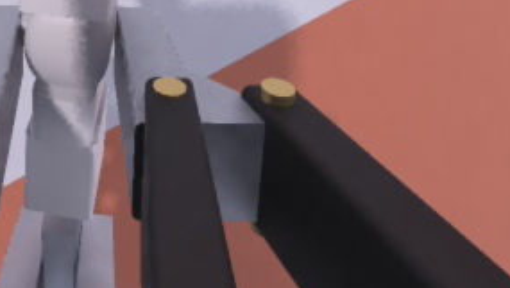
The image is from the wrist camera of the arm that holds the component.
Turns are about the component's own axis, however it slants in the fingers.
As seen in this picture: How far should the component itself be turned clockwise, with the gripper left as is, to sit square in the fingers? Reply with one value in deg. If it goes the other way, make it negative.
-10
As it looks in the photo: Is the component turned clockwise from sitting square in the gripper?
Yes
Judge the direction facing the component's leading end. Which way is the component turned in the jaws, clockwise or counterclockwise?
Counterclockwise
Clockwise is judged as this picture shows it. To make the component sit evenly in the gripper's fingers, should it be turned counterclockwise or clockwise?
Counterclockwise
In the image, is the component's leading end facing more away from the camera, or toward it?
Away
